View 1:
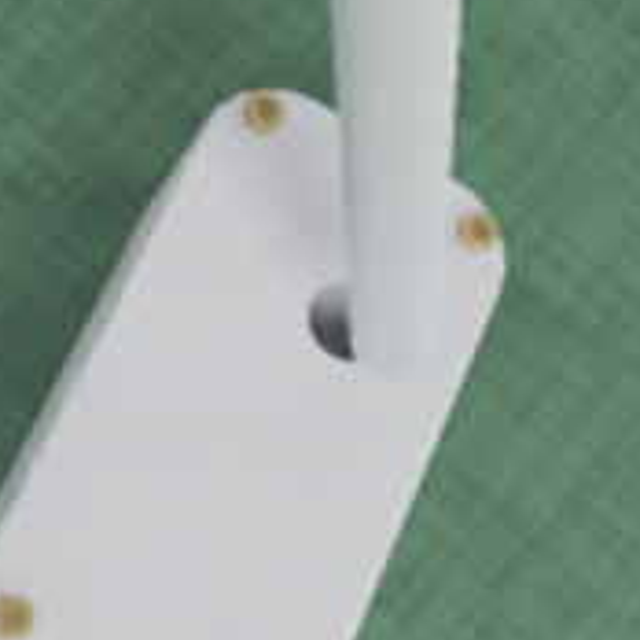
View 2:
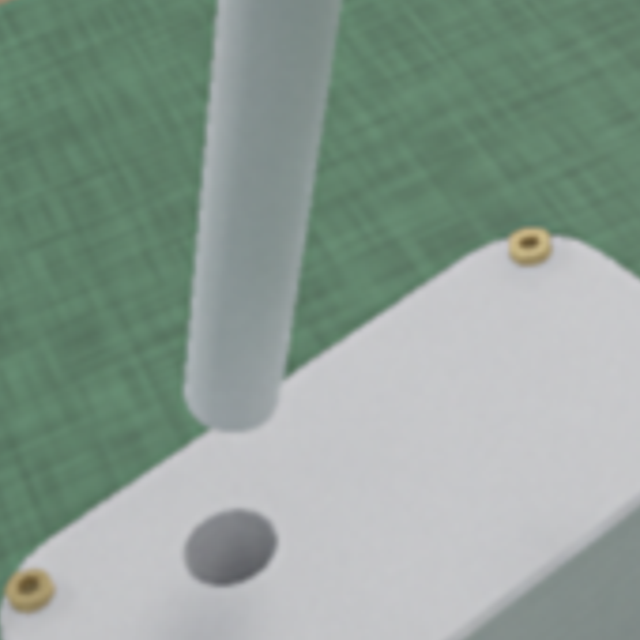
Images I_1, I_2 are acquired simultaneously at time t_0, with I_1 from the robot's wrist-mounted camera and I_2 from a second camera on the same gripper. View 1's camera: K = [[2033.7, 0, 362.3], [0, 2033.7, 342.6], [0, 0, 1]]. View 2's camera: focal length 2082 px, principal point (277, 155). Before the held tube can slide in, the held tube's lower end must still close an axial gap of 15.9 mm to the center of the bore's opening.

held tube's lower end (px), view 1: (395, 339)
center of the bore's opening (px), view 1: (347, 321)
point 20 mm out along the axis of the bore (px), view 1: (409, 264)
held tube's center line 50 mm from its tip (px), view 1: (395, 141)
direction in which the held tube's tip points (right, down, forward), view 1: [0.01, 0.33, 0.94]
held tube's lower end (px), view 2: (232, 392)
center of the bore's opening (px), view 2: (230, 547)
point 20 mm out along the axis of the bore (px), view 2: (182, 415)
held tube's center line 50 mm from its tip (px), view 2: (272, 60)
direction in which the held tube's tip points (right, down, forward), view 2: [-0.08, 0.62, 0.78]
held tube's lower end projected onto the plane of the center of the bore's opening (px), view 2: (267, 495)
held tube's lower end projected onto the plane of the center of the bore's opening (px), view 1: (346, 380)

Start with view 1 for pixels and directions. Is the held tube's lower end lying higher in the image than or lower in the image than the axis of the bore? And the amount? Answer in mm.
lower, 7 mm

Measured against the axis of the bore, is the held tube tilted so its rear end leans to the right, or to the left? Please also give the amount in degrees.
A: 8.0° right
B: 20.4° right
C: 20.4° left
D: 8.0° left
C

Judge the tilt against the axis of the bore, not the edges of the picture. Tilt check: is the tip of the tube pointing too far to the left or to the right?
right
